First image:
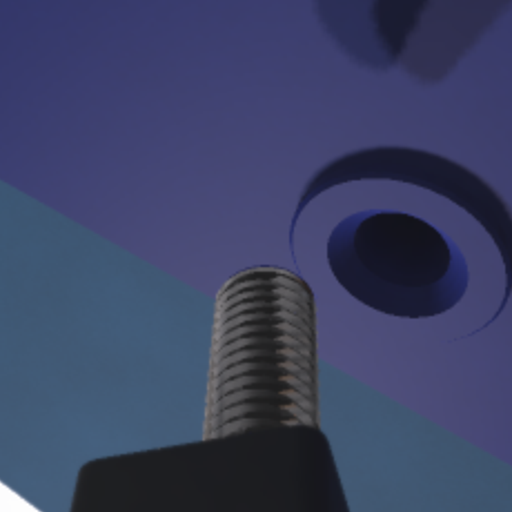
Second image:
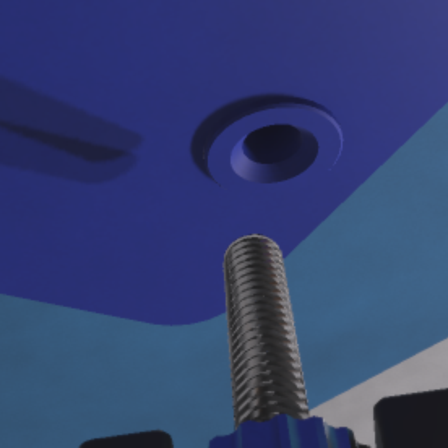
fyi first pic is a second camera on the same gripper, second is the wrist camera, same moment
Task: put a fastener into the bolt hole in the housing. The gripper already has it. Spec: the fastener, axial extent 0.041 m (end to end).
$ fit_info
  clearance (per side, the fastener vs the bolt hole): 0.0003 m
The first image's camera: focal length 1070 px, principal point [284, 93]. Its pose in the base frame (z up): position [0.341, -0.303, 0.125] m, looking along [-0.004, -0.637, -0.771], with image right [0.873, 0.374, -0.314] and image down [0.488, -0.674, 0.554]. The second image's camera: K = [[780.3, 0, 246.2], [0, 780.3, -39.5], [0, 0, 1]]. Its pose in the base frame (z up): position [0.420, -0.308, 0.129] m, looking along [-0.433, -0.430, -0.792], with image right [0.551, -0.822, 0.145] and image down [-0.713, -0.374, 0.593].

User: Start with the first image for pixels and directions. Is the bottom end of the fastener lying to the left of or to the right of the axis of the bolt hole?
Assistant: Left
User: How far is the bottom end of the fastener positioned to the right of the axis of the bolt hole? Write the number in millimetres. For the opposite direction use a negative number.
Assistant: -9
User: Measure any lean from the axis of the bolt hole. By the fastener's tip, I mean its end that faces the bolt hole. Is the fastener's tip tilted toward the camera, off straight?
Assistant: No.
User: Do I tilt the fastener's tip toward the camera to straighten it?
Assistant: Yes.
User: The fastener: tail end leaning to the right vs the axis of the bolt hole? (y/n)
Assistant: Yes
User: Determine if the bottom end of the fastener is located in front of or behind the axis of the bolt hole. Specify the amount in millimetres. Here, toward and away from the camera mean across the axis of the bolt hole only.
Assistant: 1 mm in front
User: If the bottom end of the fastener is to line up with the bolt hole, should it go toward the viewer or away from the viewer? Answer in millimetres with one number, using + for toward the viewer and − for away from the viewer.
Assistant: -1
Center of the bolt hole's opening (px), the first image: [396, 265]
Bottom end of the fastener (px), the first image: [265, 302]
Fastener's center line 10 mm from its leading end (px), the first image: [263, 395]
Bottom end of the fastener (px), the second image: [252, 257]
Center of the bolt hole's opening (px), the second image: [274, 154]
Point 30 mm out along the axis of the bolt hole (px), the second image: [323, 374]
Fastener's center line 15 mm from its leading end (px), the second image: [263, 344]
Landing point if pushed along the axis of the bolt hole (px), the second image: [241, 192]
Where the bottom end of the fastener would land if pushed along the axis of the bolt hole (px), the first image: [305, 217]
